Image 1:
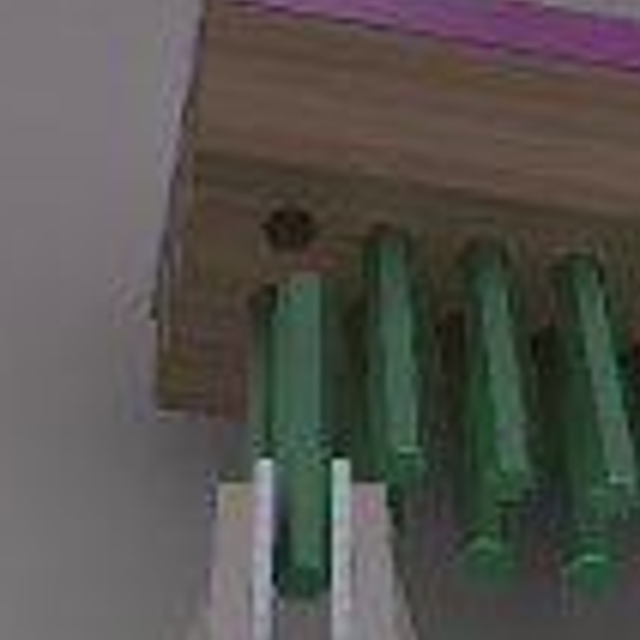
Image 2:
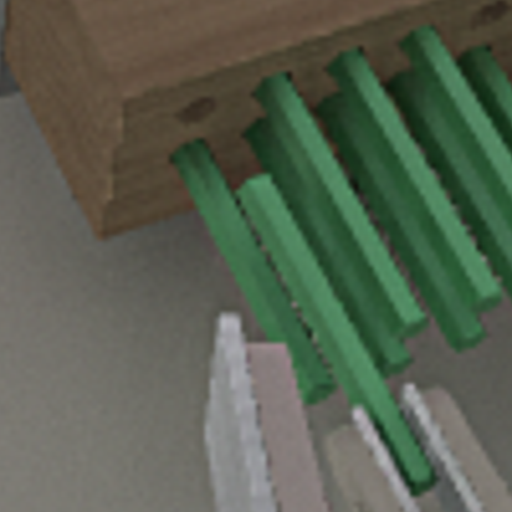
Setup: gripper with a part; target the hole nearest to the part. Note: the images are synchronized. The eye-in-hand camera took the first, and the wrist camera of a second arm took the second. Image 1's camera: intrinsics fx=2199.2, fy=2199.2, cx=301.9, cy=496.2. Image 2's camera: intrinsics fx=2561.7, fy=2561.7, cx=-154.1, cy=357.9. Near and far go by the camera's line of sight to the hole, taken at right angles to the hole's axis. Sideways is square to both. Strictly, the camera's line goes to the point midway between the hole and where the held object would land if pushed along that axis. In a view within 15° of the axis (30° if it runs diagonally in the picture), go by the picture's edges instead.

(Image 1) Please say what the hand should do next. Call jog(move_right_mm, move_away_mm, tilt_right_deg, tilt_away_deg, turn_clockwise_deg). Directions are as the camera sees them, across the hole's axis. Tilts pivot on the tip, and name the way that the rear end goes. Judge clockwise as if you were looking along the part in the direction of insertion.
jog(-1.1, 1.2, 0, 0, 0)

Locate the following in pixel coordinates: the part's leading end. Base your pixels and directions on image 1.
(302, 289)

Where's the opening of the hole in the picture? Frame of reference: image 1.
(290, 230)

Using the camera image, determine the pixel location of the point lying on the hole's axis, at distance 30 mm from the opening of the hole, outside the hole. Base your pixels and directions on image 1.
(288, 427)

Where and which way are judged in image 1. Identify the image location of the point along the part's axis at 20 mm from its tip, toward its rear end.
(302, 428)

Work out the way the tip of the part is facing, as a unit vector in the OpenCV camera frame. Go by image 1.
[0.00, -0.63, 0.78]

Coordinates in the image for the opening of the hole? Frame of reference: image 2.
(198, 110)

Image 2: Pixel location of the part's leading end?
(254, 185)

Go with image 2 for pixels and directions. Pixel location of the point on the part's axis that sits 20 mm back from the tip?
(337, 336)

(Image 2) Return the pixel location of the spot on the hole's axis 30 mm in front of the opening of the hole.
(320, 332)

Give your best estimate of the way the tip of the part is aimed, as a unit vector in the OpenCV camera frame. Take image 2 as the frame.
[-0.36, -0.82, 0.44]

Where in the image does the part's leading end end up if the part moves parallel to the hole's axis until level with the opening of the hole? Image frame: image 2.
(207, 100)

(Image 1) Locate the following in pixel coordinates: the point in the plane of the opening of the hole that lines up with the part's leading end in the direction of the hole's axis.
(302, 218)
